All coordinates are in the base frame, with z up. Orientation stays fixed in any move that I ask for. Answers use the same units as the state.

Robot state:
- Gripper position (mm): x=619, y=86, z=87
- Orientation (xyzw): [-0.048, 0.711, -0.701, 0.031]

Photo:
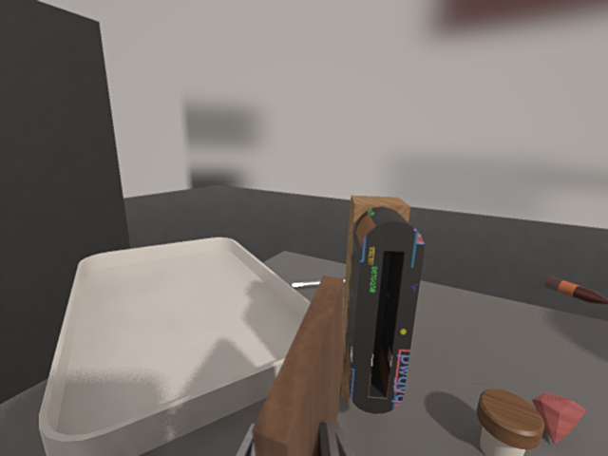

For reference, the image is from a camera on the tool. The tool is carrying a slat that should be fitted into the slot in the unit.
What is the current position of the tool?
x=619, y=86, z=87
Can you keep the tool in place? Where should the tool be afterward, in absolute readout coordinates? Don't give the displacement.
x=619, y=86, z=87
